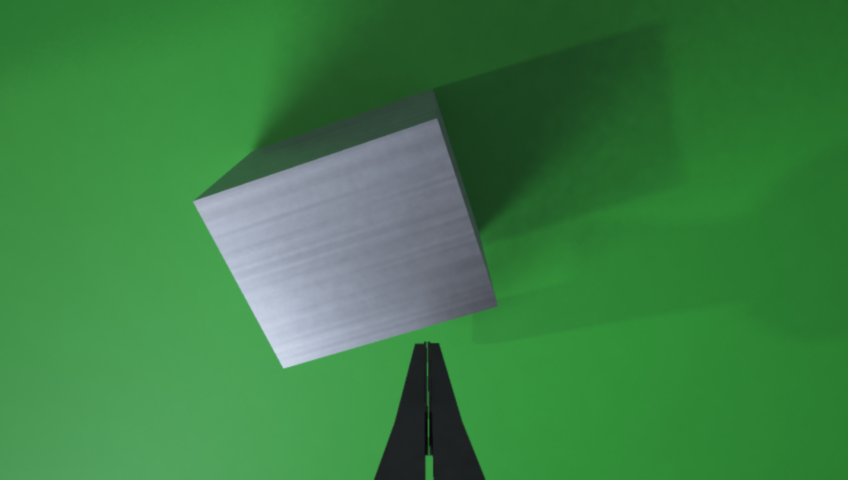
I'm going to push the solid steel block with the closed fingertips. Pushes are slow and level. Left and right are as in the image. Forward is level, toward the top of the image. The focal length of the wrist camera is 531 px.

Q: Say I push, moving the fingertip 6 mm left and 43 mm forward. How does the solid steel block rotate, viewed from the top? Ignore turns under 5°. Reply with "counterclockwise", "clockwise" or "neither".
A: counterclockwise

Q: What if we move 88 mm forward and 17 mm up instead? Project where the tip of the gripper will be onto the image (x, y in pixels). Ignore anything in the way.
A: (430, 7)

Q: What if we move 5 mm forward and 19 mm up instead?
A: (428, 391)
